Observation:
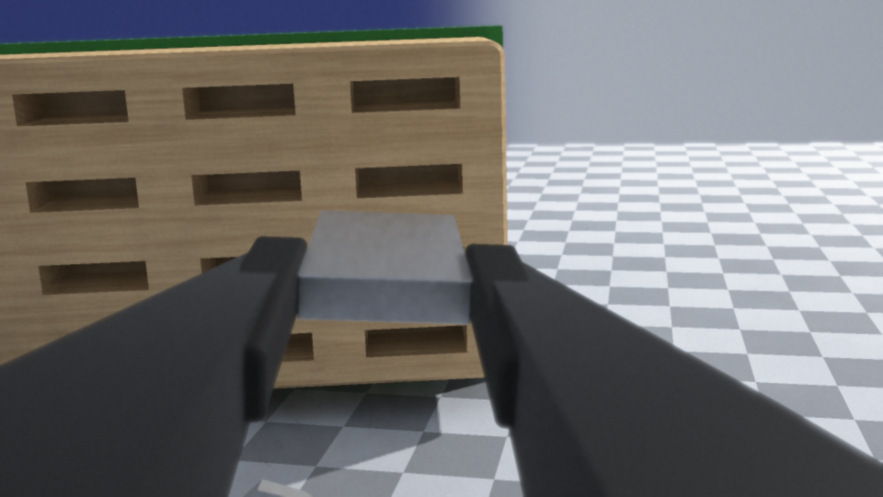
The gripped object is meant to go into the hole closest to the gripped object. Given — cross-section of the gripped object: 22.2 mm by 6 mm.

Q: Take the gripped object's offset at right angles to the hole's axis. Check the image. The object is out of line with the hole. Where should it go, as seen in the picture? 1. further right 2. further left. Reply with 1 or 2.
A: 1
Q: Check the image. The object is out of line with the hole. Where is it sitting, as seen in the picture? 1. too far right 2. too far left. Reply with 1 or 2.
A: 2
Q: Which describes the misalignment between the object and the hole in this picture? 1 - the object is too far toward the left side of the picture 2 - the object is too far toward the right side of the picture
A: 1
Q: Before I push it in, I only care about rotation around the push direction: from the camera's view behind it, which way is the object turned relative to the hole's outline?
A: Clockwise
